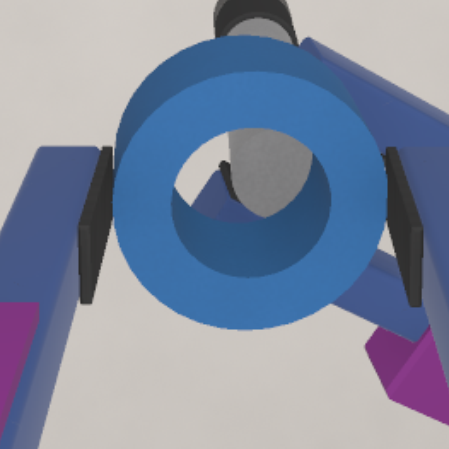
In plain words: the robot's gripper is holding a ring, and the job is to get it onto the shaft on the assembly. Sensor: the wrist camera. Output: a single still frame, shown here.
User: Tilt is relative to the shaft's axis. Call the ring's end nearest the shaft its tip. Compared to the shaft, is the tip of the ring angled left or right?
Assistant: Left.

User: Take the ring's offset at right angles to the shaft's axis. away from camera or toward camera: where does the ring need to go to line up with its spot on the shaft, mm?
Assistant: away from camera, 5.6 mm

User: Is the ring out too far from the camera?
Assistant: No

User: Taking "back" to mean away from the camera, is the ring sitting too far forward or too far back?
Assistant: too far forward

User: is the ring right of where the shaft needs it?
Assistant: no

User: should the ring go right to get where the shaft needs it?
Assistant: yes

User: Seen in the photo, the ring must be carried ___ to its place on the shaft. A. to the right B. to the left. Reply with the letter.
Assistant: A
